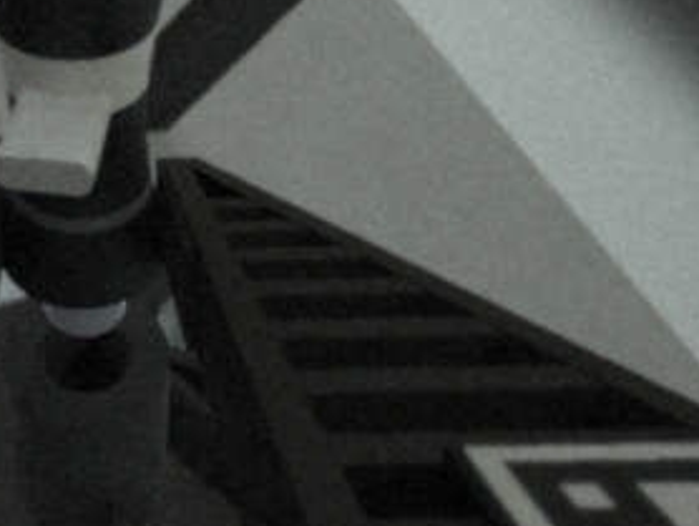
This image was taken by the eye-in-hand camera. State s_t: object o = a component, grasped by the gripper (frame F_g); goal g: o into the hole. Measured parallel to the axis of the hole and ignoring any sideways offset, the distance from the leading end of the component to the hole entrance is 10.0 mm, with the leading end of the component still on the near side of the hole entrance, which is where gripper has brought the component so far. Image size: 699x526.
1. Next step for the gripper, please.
It's lined up and straight, so slide it straight in.
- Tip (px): (84, 305)
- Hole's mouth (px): (86, 352)
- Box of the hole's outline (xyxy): [41, 316, 131, 390]
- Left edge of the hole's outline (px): (41, 353)
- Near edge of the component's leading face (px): (85, 336)
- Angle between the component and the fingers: 66 deg
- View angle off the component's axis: 41 deg
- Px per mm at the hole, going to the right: 6.9
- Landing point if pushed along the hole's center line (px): (86, 351)
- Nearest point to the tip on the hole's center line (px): (84, 305)
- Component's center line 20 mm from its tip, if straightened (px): (81, 198)
